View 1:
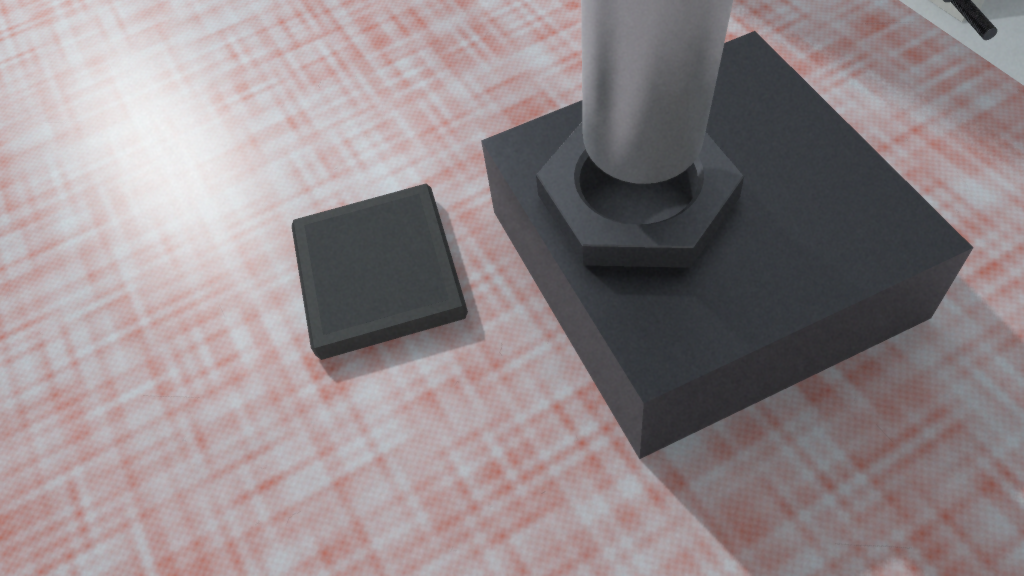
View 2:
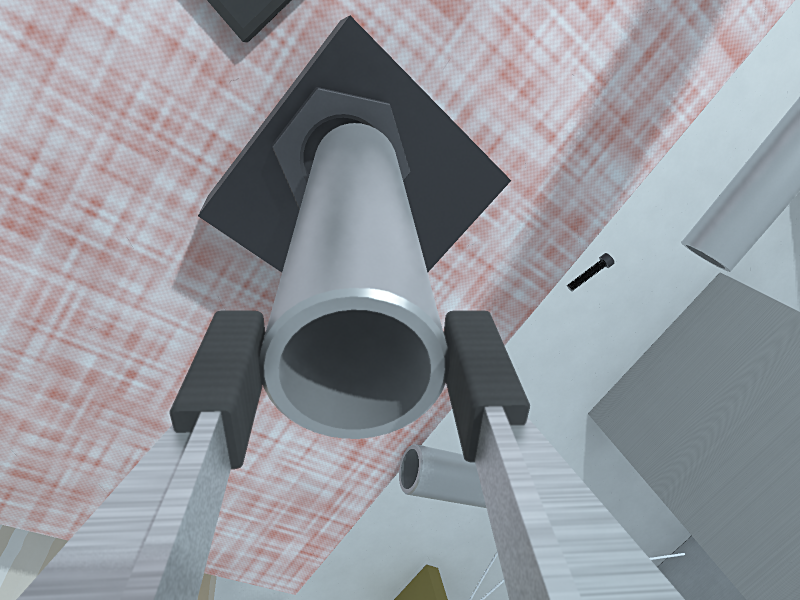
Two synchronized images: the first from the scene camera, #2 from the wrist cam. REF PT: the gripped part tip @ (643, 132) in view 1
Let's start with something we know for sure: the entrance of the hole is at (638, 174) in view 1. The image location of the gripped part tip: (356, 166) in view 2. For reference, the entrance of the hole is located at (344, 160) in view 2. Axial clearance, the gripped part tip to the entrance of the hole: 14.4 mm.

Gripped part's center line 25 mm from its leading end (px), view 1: (648, 76)
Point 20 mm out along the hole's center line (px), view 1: (640, 126)
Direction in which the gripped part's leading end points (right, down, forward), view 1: [0.08, 0.42, 0.90]
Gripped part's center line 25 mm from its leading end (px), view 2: (356, 184)
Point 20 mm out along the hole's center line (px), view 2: (349, 169)
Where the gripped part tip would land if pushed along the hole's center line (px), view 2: (351, 159)
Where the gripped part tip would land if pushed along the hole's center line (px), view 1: (641, 166)

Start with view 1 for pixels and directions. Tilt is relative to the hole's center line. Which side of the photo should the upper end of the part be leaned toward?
The left.

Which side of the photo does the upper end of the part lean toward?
The right.

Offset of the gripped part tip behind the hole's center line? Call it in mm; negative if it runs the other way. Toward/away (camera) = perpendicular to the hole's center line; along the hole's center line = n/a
3.3

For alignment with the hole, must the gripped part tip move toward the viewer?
Yes

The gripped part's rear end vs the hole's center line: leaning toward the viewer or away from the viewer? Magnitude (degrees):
9° toward

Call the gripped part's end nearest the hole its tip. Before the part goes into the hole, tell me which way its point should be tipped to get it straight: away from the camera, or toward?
Toward

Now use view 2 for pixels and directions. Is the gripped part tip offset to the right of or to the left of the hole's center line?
Right
